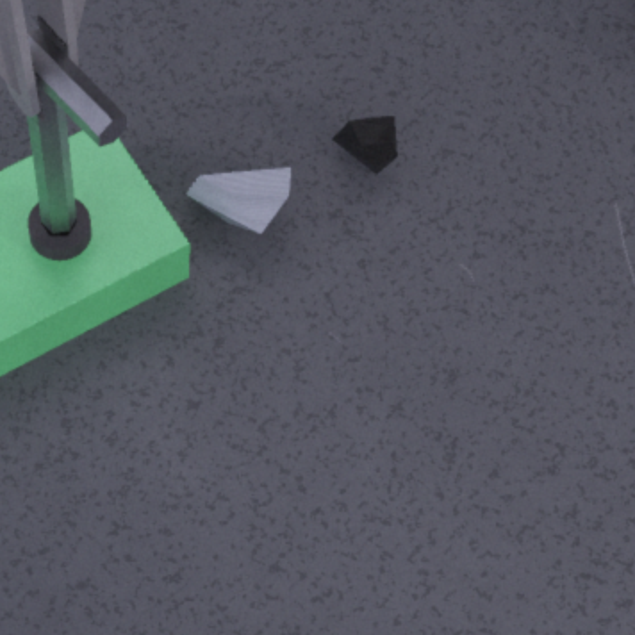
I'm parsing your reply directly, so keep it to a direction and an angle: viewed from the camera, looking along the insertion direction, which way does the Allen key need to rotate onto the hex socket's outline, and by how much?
clockwise 10°
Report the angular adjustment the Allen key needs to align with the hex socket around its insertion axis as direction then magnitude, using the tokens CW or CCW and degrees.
CW 10
